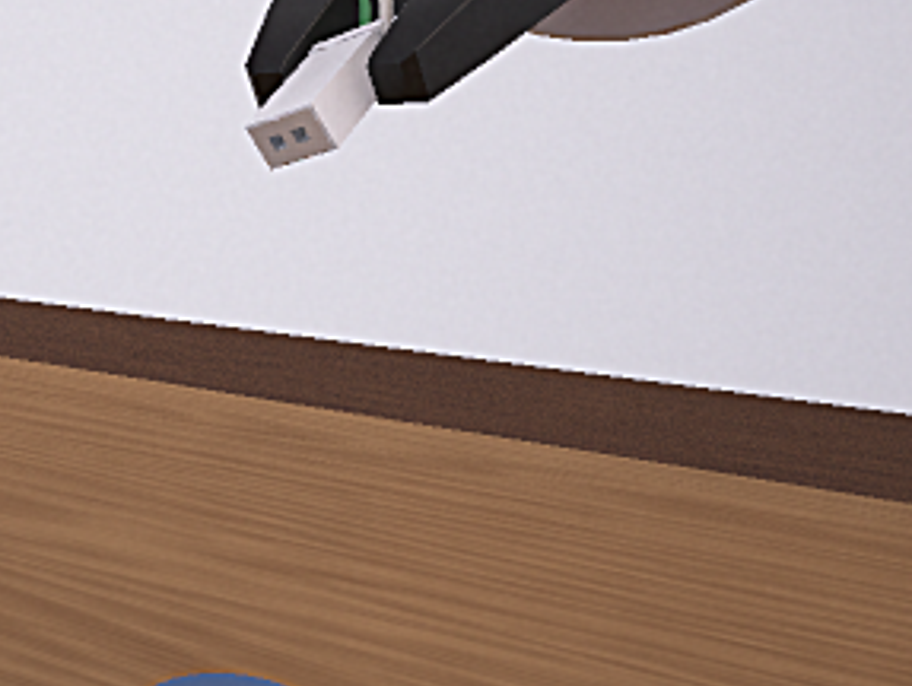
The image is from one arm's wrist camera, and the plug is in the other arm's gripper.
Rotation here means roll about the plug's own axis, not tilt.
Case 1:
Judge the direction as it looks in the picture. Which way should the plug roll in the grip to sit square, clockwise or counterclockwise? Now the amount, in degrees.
15° clockwise
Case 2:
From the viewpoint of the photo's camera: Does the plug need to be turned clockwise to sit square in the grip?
Yes
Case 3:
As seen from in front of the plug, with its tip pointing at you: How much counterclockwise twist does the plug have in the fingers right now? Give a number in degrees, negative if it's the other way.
+15
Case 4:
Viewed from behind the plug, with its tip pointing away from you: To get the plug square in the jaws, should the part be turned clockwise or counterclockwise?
Counterclockwise
